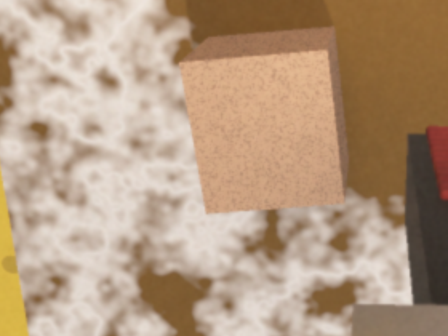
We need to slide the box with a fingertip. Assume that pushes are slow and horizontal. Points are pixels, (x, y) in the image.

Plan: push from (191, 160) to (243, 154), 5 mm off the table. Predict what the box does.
It slides, and turns counterclockwise by about 15° (seen from above).
